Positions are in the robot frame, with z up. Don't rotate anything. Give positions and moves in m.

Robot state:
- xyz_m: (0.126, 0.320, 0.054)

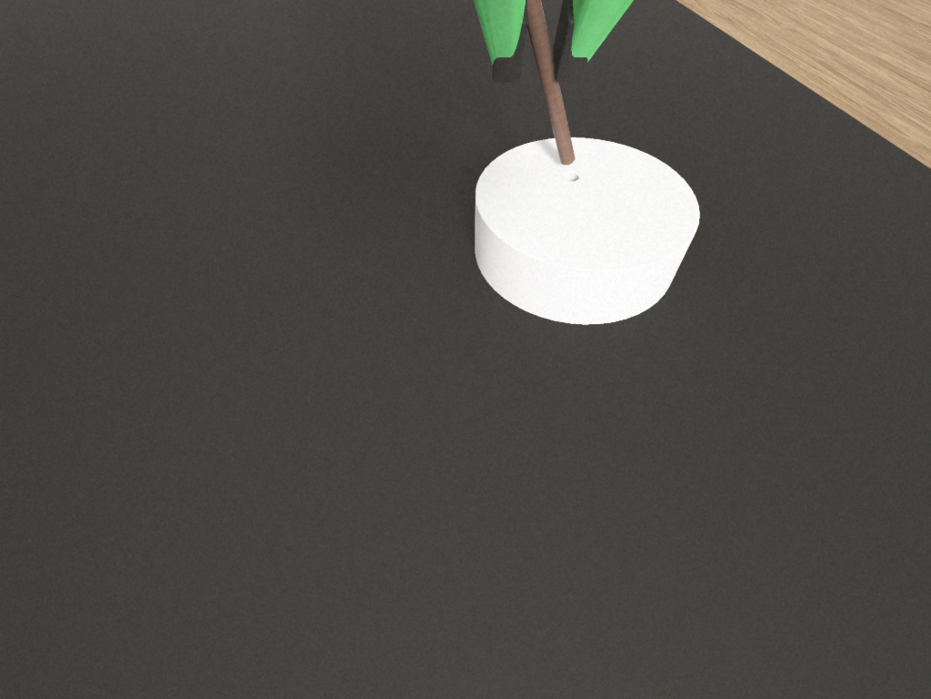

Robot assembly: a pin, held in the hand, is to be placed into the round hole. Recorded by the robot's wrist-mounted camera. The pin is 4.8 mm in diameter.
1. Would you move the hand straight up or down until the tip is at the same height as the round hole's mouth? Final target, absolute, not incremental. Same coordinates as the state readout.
(0.126, 0.320, 0.051)
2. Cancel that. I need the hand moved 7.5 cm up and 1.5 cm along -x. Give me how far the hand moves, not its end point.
(-0.015, 0.000, 0.075)
